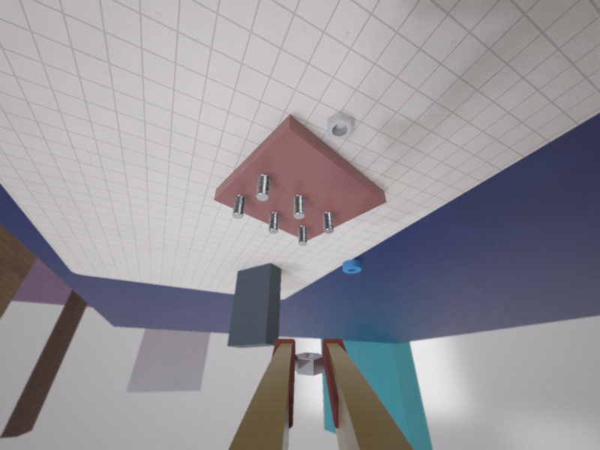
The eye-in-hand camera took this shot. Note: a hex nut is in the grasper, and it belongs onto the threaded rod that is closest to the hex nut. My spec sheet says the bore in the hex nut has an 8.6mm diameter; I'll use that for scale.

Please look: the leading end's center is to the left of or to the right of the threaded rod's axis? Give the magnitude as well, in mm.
5.3 mm right

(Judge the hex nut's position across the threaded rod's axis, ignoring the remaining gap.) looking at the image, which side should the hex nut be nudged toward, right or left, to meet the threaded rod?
left

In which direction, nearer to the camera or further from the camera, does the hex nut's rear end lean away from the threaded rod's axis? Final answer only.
further

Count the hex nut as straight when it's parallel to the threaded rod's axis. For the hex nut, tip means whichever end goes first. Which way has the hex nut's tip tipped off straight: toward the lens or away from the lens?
Toward the lens, by 17°.

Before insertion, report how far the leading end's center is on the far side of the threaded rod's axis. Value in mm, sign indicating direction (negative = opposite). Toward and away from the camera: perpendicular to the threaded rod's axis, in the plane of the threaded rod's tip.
-8.9

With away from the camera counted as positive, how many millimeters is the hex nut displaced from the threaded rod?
-8.9 mm
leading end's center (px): (309, 355)
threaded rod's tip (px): (299, 216)
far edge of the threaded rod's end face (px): (299, 219)
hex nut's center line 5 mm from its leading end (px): (309, 366)
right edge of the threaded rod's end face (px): (304, 216)
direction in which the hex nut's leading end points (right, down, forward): [0.01, -0.97, 0.25]
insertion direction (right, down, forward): [0.00, -0.85, 0.52]
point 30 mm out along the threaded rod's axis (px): (299, 254)

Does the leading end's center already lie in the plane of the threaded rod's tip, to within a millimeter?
no
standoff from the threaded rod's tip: 88.5 mm
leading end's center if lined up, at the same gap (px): (298, 356)
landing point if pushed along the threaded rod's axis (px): (306, 209)
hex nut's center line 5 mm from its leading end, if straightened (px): (309, 367)
